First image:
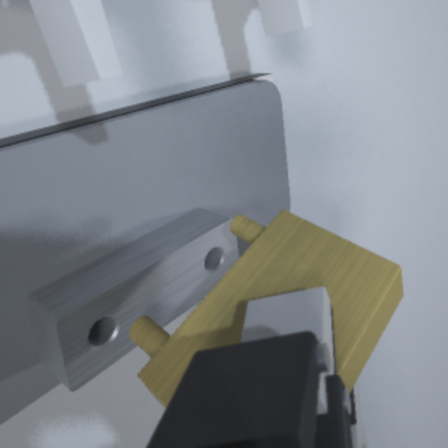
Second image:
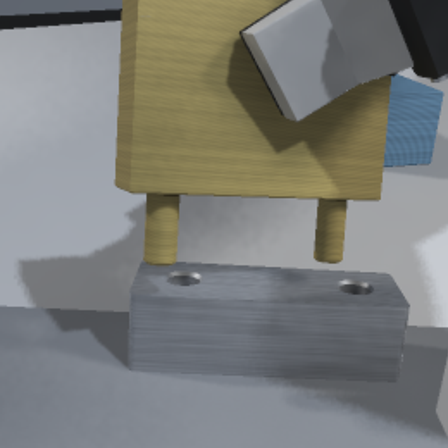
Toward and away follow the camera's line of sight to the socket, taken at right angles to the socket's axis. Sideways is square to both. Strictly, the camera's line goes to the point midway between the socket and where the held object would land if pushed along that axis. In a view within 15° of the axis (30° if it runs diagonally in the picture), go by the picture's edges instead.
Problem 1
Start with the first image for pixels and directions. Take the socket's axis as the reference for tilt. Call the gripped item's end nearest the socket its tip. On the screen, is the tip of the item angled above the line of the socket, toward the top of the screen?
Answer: Yes

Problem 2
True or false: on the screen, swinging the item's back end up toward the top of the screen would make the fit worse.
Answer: False

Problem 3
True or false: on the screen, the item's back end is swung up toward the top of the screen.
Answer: False

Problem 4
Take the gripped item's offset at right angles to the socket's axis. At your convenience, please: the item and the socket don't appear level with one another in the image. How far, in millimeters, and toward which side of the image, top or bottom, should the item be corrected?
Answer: Toward the bottom, 9 mm

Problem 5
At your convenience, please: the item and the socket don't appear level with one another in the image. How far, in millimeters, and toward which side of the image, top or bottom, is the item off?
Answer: Toward the top, 9 mm

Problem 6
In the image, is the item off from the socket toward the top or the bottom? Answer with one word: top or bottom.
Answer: top

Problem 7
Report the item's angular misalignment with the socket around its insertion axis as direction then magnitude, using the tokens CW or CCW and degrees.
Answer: CCW 21

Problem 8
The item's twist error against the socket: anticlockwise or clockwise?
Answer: The twist error is anticlockwise.

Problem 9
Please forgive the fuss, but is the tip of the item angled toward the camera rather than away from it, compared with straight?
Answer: Yes
